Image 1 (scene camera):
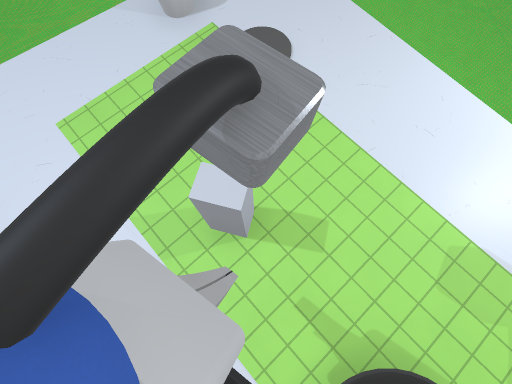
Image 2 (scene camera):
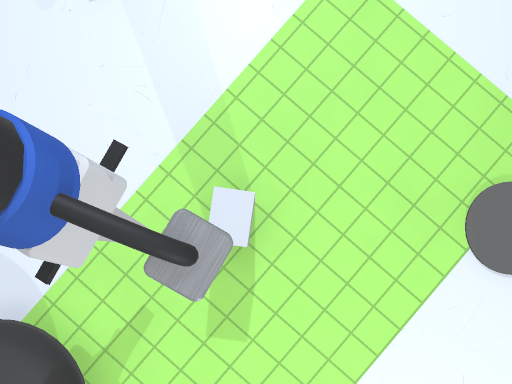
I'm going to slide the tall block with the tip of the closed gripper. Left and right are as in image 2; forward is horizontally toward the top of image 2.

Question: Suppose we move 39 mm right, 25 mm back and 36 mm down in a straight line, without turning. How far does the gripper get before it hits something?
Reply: All the way
